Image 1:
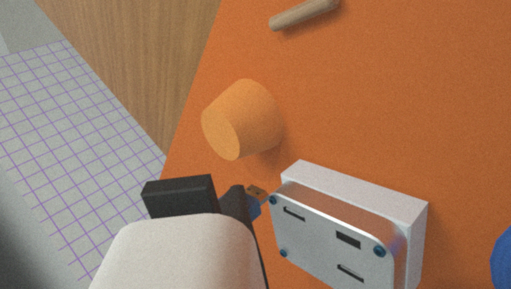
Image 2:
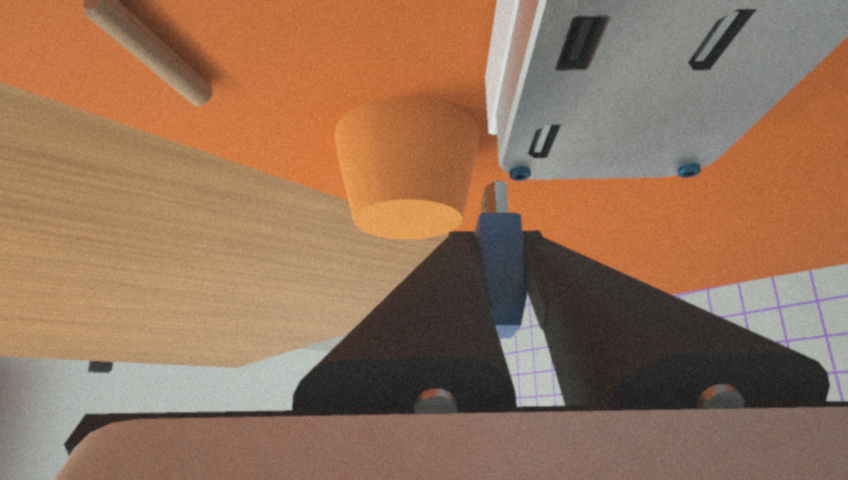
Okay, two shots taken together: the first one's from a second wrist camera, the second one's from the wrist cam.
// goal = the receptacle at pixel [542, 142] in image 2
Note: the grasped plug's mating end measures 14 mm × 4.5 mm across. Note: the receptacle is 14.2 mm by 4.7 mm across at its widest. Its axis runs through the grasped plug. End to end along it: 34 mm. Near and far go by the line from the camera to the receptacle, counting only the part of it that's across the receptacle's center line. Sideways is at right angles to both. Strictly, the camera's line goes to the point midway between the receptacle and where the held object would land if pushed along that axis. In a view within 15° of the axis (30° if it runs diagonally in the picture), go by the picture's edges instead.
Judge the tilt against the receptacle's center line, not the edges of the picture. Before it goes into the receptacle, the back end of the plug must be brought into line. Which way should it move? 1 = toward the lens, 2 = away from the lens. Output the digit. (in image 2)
2

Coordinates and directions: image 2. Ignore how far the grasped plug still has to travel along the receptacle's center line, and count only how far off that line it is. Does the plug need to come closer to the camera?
Yes.

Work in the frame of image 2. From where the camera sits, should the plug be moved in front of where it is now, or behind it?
in front

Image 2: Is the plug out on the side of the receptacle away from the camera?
Yes

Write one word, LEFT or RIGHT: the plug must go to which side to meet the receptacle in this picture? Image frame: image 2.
RIGHT

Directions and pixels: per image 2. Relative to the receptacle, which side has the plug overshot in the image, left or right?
Left
